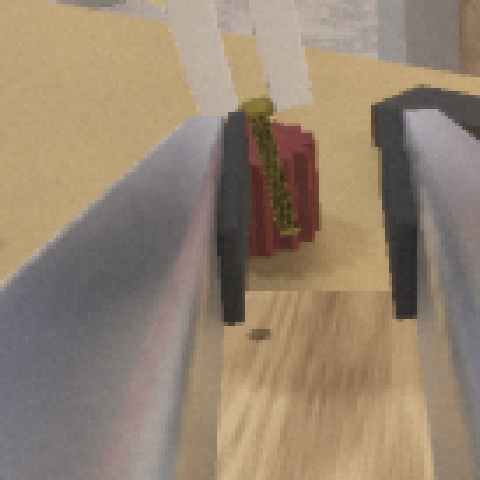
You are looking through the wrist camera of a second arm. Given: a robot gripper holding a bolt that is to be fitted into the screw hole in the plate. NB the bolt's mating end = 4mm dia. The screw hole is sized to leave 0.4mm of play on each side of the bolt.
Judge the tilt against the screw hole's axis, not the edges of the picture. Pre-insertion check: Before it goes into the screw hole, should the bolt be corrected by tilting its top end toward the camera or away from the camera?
Its top end should be tilted 30.4° toward the camera.
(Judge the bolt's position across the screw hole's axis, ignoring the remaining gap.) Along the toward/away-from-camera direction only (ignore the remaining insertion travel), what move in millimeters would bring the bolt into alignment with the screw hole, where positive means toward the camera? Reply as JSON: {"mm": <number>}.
{"mm": 5}
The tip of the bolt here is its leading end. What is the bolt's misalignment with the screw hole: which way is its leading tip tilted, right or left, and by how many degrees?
Right, 10.9 degrees
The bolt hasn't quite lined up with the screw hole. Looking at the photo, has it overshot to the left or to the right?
It has overshot to the right.
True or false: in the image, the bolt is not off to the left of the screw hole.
True
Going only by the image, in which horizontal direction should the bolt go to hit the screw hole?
Leftward
